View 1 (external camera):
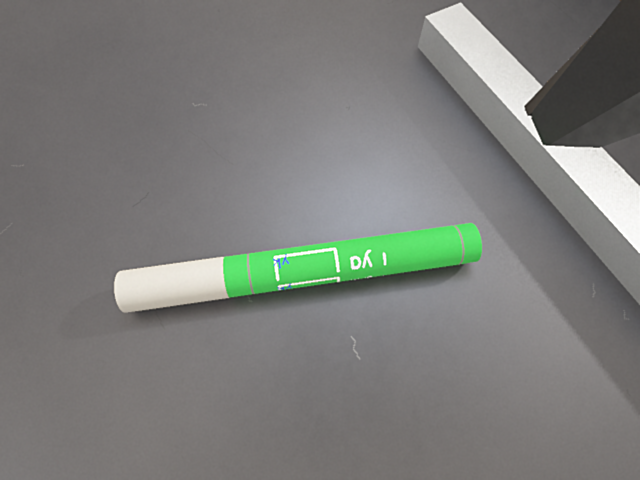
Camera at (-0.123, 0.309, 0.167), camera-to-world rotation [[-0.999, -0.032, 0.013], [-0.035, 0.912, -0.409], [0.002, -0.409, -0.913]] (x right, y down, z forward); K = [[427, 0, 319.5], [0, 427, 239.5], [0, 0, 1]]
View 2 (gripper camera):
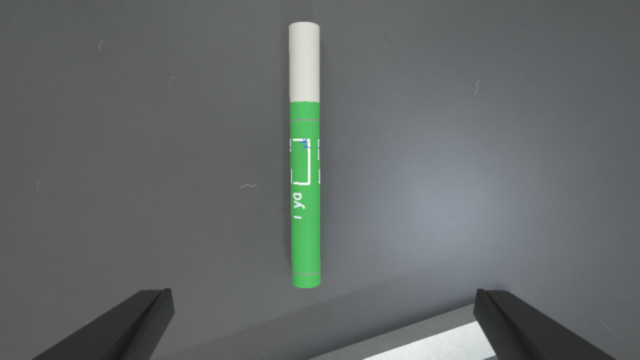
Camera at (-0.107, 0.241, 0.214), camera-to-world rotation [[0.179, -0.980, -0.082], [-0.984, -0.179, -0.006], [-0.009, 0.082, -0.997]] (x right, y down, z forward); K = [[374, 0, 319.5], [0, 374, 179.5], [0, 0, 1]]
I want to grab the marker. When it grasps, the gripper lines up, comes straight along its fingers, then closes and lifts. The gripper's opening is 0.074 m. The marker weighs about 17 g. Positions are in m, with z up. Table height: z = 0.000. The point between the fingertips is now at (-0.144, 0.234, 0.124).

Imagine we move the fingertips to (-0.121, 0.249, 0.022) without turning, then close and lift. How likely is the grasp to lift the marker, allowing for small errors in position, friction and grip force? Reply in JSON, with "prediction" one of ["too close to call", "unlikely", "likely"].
{"prediction": "unlikely"}

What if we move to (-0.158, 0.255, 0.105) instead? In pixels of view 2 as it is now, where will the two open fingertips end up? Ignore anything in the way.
(123, 308) and (370, 309)

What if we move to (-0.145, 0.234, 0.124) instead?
(172, 306) and (472, 306)
